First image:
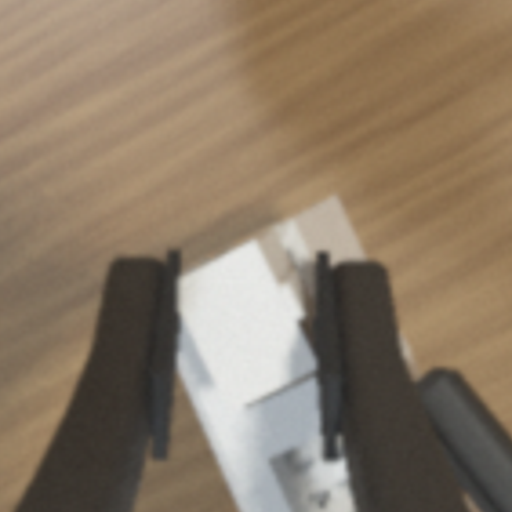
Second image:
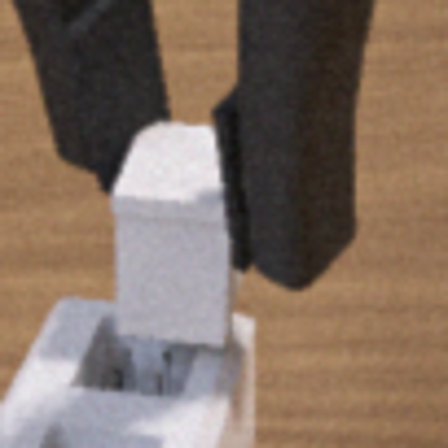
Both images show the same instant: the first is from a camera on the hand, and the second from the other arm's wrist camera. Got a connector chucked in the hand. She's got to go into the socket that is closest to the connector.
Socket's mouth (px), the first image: [259, 337]
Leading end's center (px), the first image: [262, 297]
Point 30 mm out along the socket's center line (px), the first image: [203, 390]
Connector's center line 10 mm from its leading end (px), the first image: [251, 313]
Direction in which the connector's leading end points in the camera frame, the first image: [0.15, 0.08, 0.98]
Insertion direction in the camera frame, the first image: [0.21, 0.11, 0.97]
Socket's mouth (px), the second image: [140, 354]
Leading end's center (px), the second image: [182, 304]
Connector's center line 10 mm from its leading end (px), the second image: [184, 222]
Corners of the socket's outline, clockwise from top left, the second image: [103, 314], [207, 324], [180, 399], [68, 386]
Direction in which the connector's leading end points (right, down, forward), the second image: [0.02, 0.85, 0.52]
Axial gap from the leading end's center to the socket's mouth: 4 mm
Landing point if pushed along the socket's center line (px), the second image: [182, 335]
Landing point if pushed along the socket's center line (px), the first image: [268, 292]
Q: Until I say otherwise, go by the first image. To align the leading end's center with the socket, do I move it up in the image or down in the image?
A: Down
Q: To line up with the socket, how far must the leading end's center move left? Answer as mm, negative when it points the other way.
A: +1
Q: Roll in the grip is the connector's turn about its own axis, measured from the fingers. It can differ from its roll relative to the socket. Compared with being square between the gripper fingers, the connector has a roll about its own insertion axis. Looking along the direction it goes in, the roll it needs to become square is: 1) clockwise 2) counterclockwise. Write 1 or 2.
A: 1
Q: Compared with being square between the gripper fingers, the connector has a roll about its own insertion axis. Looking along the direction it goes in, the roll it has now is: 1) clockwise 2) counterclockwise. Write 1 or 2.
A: 2
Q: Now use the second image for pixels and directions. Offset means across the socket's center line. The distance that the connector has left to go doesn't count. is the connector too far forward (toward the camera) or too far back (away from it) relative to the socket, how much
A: too far back, 4 mm
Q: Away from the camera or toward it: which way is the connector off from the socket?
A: away
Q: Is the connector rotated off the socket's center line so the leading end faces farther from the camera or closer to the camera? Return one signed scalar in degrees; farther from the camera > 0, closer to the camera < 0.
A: +3.5
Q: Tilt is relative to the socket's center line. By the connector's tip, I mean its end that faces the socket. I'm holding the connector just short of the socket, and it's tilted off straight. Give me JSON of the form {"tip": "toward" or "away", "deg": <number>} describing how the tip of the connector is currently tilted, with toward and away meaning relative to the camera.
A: {"tip": "away", "deg": 3.5}
